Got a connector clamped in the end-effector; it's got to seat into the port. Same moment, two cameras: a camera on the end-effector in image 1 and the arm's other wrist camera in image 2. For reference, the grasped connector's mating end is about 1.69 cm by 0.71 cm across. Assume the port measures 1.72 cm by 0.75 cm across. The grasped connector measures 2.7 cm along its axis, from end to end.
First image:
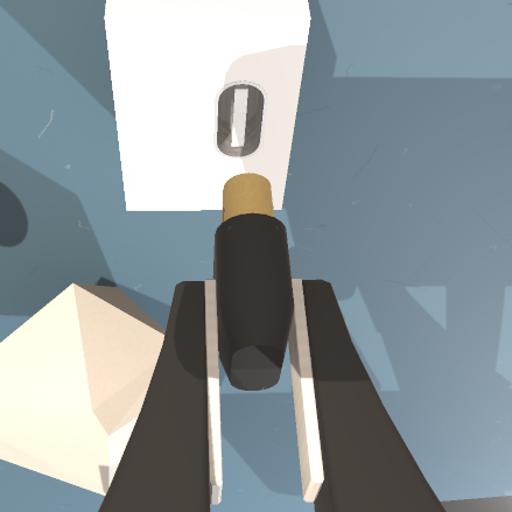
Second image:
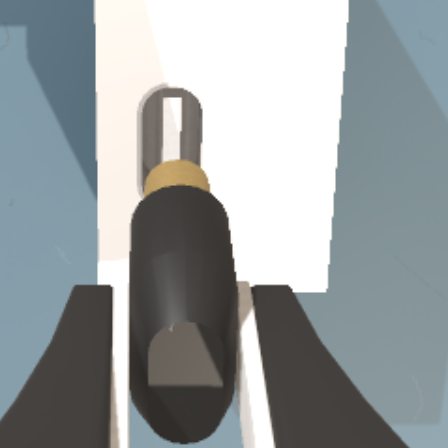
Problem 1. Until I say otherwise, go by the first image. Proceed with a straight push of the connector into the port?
Yes. It's lined up and straight, so guide it straight in.
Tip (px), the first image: (245, 207)
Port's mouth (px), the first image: (239, 122)
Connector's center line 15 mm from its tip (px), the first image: (250, 291)
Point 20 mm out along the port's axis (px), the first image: (245, 217)
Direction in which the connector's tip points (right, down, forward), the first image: [-0.03, -0.80, 0.59]
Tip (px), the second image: (176, 226)
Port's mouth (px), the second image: (171, 149)
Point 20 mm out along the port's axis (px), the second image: (177, 236)
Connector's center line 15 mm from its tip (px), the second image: (181, 305)
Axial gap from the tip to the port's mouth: 18.1 mm
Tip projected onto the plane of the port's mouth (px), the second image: (171, 148)
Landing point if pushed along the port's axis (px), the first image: (239, 122)
